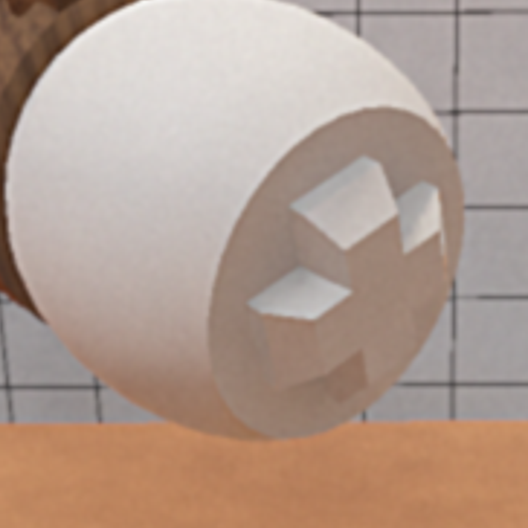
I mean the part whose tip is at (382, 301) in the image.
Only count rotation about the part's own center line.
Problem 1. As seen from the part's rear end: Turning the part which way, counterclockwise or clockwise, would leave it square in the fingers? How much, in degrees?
counterclockwise, 5 deg

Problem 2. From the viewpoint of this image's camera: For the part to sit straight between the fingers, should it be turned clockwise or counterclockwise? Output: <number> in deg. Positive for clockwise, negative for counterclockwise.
5
